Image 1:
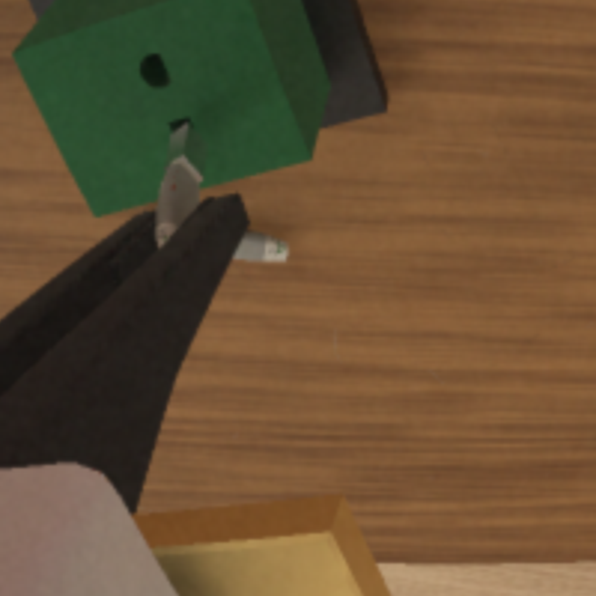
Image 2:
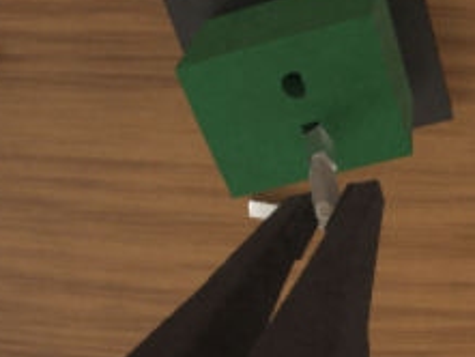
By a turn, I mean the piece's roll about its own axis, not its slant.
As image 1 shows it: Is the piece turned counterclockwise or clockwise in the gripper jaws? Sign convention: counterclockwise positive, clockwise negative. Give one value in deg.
16
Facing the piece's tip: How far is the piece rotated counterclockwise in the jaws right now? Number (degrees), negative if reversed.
-16
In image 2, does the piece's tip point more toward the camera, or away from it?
Away
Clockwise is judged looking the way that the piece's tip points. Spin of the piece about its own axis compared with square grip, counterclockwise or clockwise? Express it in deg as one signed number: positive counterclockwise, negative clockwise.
16
